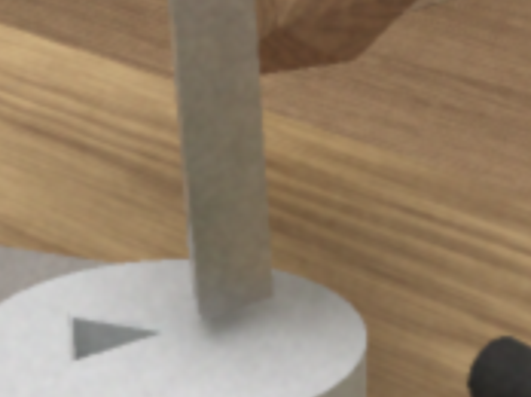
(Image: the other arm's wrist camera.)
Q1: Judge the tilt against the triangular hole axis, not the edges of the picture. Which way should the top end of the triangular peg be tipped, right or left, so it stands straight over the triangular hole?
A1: It should be tipped right.
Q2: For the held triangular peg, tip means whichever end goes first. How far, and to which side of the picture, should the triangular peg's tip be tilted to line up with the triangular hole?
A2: 2° to the left
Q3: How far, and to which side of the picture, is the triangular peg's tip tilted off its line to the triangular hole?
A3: 2° to the right
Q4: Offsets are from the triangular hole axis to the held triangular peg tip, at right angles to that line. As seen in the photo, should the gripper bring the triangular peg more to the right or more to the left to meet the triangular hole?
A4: It should bring it more to the left.
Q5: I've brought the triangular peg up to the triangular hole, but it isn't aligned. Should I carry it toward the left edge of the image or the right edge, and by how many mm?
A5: The left edge, 19.4 mm
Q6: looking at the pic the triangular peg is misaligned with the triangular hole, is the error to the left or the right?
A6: to the right
